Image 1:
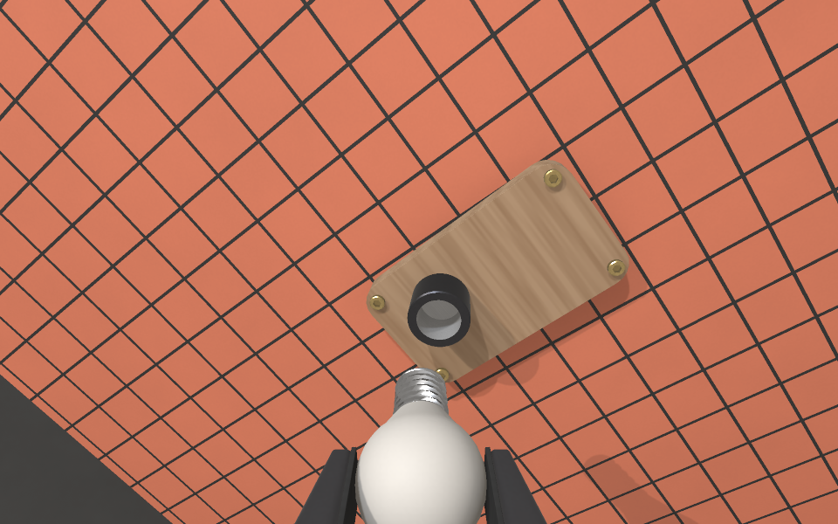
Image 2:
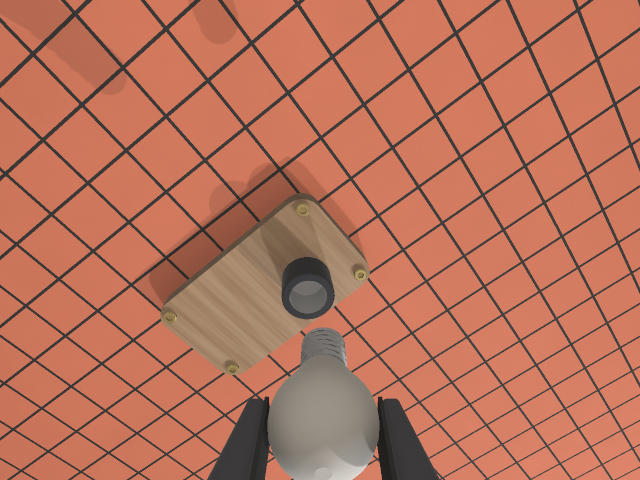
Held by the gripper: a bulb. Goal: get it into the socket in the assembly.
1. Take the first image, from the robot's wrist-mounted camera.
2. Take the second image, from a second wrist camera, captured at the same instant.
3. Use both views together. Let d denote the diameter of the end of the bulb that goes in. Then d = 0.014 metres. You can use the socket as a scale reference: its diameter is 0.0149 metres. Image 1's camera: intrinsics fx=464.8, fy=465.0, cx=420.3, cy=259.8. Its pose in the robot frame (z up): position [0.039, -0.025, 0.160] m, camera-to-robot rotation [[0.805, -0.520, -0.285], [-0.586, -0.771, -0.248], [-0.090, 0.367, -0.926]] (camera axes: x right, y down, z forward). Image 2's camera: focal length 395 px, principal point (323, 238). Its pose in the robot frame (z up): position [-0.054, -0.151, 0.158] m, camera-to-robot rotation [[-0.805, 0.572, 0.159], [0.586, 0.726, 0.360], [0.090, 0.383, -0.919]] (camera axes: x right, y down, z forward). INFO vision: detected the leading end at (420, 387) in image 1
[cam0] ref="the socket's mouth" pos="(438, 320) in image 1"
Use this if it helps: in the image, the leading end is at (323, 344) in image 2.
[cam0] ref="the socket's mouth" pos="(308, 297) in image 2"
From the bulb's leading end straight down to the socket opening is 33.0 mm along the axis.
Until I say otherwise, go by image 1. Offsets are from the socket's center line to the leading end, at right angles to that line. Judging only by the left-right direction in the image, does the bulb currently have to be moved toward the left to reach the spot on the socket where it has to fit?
No
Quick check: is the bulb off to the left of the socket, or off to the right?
It's off to the left.
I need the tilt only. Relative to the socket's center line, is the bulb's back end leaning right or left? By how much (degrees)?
Right, 5°
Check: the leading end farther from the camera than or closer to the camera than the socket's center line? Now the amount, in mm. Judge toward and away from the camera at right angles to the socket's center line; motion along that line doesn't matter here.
Farther, 2.8 mm
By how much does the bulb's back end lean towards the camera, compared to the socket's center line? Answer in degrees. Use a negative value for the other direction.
0
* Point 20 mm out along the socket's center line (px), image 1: (434, 353)
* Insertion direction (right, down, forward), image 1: [0.09, -0.37, 0.93]
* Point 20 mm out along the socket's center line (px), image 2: (311, 327)
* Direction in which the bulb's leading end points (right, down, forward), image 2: [0.00, -0.38, 0.93]
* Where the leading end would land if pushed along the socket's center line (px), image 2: (315, 291)
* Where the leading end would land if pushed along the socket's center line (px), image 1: (429, 326)
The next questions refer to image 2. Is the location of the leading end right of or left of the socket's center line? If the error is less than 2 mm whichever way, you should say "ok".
Right
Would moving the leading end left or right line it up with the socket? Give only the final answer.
Left
